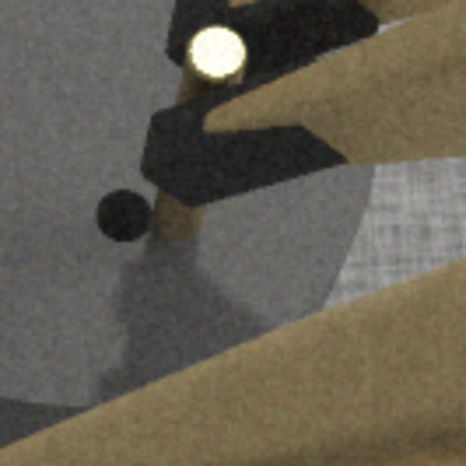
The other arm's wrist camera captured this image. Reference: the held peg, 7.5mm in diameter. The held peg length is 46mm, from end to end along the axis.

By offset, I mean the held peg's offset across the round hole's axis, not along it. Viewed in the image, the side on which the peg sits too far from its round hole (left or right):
Right
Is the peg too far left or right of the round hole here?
right
